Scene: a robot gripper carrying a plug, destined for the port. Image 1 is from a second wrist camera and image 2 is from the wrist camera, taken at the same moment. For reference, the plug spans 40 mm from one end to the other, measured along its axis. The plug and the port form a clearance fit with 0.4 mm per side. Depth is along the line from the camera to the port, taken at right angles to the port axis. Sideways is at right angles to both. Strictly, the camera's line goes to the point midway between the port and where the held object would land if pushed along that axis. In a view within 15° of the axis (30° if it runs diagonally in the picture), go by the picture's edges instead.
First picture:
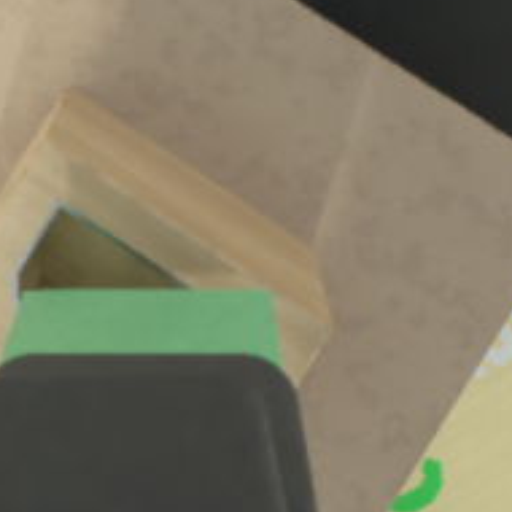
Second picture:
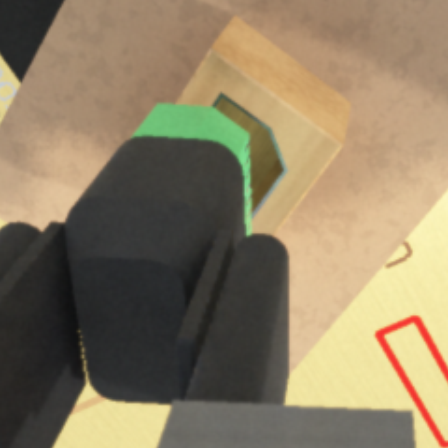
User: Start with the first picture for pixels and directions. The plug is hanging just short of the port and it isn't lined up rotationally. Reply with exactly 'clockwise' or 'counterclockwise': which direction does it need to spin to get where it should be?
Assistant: clockwise

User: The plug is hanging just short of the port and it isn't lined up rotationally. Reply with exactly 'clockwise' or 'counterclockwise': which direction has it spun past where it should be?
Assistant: counterclockwise

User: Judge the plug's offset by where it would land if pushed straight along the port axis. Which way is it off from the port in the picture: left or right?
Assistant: Right
